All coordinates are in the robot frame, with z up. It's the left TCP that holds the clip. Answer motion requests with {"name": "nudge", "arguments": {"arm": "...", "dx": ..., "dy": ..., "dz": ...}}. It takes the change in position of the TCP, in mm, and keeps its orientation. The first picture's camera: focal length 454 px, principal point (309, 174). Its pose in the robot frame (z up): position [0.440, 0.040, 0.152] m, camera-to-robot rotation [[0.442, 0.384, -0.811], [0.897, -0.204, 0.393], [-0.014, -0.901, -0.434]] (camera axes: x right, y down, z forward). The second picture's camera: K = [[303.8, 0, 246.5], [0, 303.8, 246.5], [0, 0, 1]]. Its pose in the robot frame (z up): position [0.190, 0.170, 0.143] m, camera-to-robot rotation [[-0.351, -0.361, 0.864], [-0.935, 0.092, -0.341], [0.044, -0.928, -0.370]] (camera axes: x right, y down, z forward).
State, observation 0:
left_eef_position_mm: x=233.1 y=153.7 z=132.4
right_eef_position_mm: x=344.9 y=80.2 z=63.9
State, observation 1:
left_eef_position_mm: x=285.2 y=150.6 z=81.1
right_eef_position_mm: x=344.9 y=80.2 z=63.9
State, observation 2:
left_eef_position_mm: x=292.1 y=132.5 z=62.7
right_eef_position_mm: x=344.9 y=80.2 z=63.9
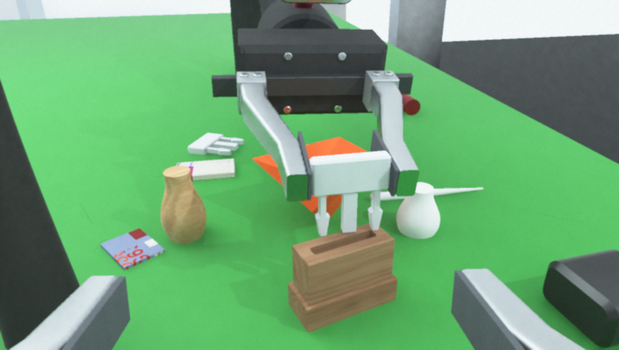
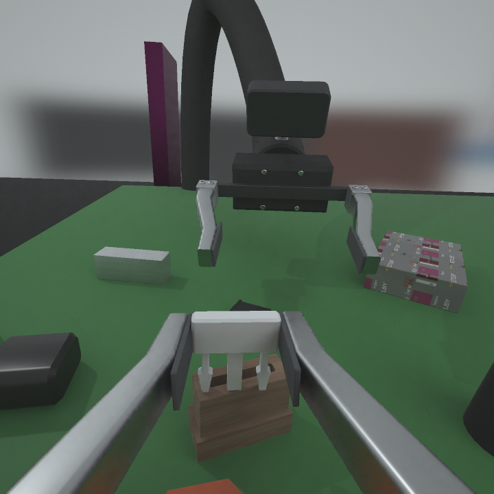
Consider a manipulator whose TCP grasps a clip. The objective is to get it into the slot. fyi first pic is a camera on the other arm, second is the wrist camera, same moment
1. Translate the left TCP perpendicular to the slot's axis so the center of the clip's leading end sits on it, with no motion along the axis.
{"name": "nudge", "arguments": {"arm": "left", "dx": 6.3, "dy": -6.2, "dz": 0.0}}

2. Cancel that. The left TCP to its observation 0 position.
{"name": "nudge", "arguments": {"arm": "left", "dx": -59.0, "dy": 21.2, "dz": 69.7}}
